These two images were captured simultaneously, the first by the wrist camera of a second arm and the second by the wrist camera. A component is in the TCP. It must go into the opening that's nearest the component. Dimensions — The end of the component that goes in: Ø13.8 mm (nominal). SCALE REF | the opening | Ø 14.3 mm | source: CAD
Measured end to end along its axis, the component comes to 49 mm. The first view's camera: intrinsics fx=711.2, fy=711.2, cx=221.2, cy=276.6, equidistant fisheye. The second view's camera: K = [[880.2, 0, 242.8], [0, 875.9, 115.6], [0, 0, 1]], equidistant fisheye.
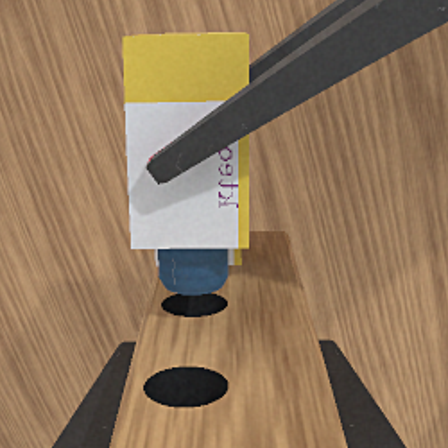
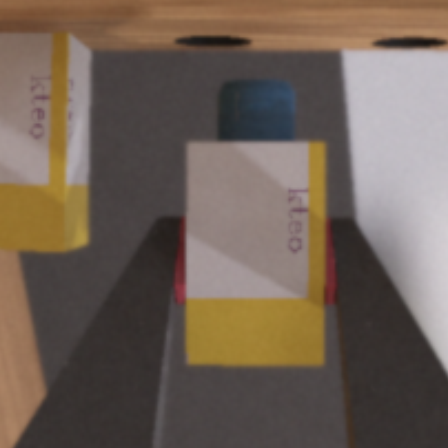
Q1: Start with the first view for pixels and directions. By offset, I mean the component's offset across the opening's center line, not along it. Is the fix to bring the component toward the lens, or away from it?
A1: Away from the lens, 8 mm.
